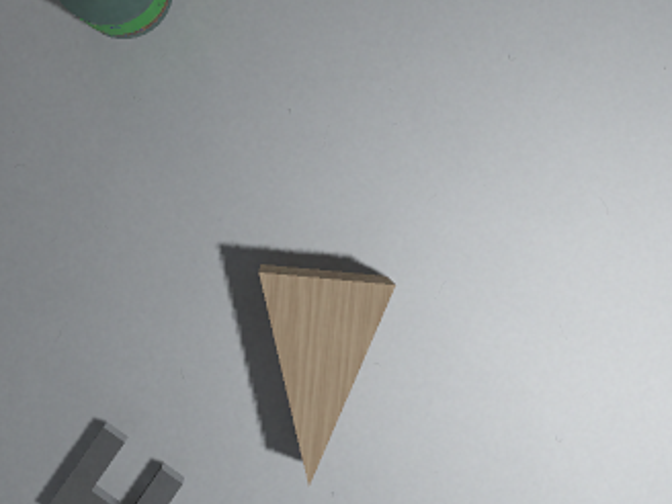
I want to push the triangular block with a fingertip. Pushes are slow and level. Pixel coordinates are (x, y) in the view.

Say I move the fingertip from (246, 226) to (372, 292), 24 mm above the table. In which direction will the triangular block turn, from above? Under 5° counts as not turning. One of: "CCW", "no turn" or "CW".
CW
